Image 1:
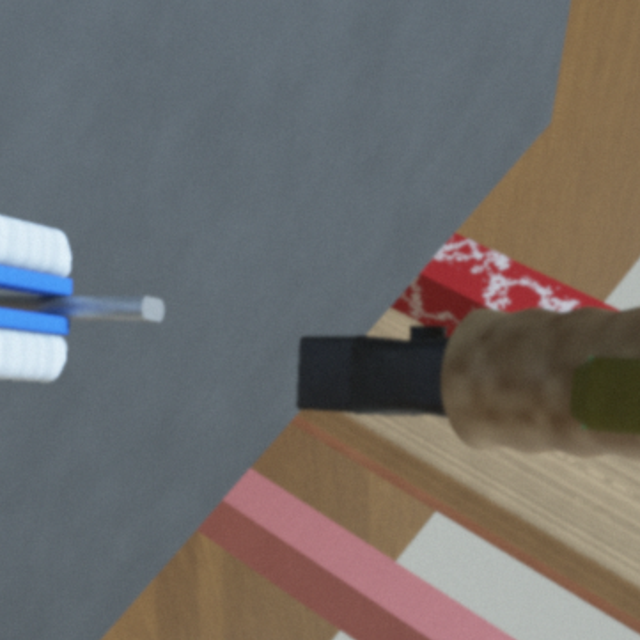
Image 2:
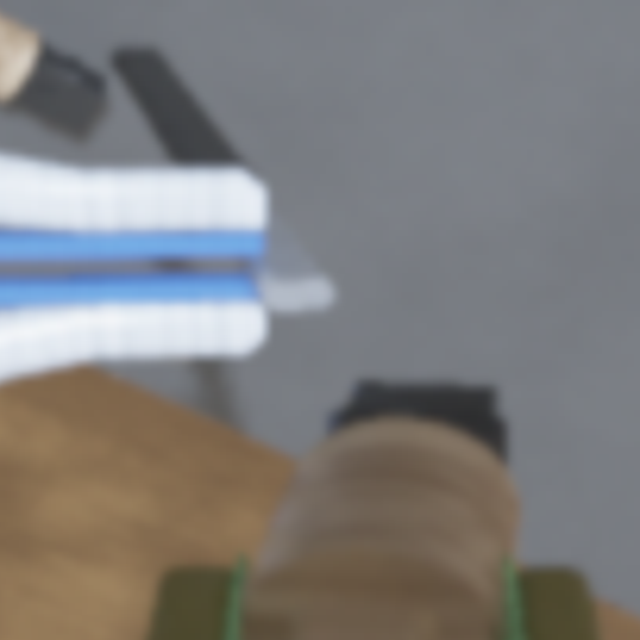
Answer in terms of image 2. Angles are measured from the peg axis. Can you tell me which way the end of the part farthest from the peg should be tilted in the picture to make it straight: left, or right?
Right

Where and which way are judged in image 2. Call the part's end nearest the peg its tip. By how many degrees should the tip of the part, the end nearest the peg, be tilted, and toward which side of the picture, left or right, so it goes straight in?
19° to the left

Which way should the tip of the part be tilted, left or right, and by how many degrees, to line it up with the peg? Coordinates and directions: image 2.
Left, 19 degrees

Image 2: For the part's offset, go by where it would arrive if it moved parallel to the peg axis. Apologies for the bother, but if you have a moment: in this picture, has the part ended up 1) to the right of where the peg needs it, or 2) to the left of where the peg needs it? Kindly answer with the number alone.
1

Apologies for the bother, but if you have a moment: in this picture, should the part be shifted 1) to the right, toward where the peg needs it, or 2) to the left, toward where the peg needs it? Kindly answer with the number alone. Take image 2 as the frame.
2

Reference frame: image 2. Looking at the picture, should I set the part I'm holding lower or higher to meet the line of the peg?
higher

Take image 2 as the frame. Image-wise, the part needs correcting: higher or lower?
Higher
